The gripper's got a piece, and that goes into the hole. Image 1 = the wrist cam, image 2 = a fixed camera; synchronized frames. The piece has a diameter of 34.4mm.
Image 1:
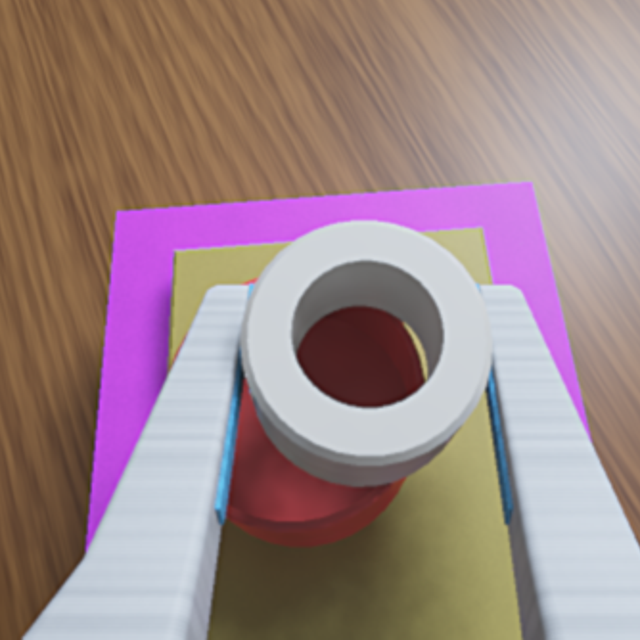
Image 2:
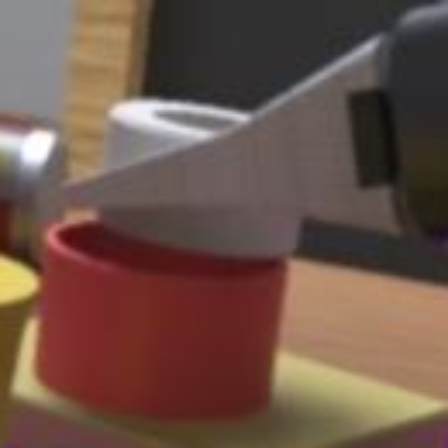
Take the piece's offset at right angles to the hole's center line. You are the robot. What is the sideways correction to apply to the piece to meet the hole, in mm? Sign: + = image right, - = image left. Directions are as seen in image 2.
-4 mm
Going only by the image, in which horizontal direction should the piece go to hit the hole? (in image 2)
Leftward
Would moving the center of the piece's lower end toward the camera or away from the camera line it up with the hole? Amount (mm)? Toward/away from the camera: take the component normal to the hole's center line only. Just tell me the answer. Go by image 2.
Toward, 10 mm
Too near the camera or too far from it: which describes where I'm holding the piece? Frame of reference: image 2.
Too far from it.
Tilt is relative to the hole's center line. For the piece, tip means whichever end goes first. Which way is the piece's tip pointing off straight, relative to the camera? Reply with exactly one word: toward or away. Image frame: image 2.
toward
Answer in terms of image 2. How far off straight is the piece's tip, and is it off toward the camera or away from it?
2°, toward the camera
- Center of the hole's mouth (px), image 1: (295,389)
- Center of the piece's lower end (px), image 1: (360,369)
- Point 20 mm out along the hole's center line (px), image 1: (284,348)
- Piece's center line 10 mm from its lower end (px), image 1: (364,349)
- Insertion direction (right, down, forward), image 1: [0.00, 0.51, 0.86]
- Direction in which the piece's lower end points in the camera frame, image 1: [-0.06, 0.50, 0.86]
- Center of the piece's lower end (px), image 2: (195,231)
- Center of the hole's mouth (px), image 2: (168,248)
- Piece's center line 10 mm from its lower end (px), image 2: (205,172)
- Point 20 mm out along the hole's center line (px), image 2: (182,126)
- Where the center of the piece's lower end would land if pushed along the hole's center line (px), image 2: (194,238)
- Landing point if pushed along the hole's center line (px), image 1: (360,371)
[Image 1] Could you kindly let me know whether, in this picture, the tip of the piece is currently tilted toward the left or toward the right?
The tip is tilted toward the left.
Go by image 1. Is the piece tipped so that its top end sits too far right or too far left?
right
